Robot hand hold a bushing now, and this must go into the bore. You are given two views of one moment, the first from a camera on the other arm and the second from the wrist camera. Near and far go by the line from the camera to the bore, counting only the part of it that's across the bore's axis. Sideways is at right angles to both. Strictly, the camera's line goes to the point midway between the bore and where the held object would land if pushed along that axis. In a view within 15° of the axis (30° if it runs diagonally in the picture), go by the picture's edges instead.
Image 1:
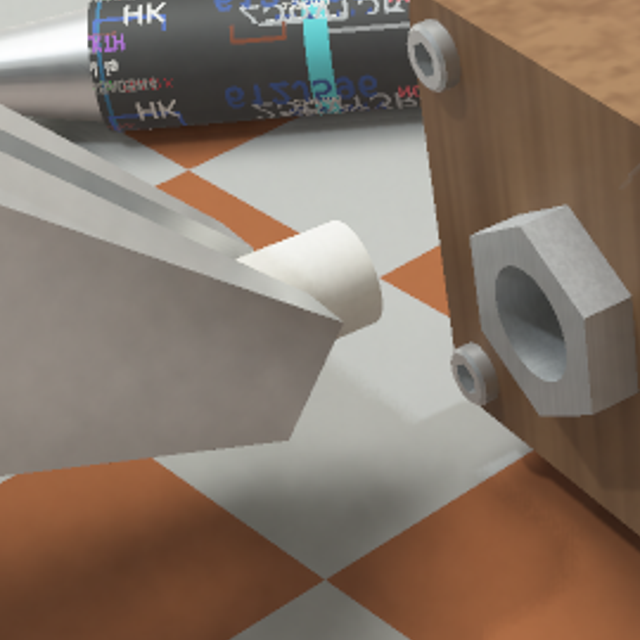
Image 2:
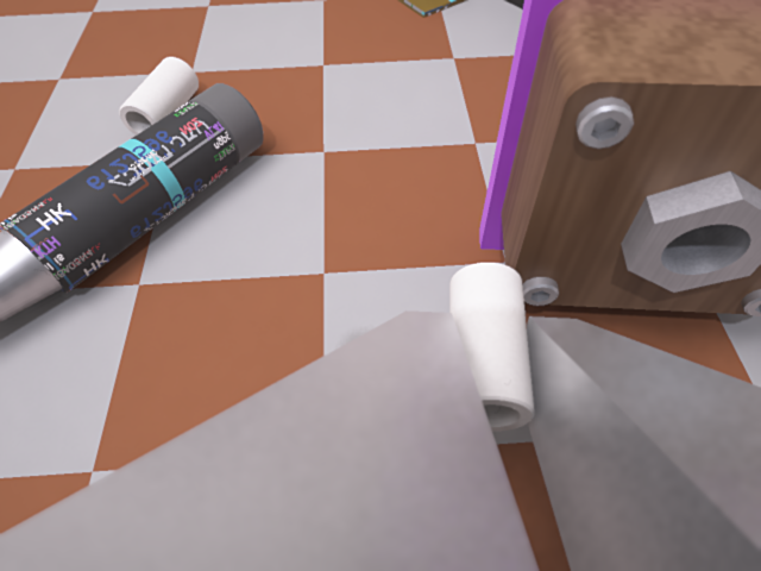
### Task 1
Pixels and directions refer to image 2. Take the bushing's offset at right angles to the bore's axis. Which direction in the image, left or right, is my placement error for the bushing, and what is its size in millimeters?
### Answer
Left, 32.7 mm

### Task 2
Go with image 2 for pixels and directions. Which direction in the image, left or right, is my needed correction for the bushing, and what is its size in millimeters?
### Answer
Right, 32.7 mm
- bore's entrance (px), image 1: (530, 324)
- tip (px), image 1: (353, 272)
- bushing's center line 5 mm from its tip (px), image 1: (313, 288)
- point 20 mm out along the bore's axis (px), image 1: (352, 406)
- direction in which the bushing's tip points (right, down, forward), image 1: [0.80, -0.41, 0.43]
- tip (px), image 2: (485, 284)
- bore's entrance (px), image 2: (704, 250)
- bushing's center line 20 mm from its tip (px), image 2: (490, 396)
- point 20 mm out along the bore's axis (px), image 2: (747, 369)
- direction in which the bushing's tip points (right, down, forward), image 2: [0.08, -0.80, 0.59]
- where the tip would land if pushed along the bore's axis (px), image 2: (485, 275)
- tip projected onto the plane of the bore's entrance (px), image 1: (369, 265)
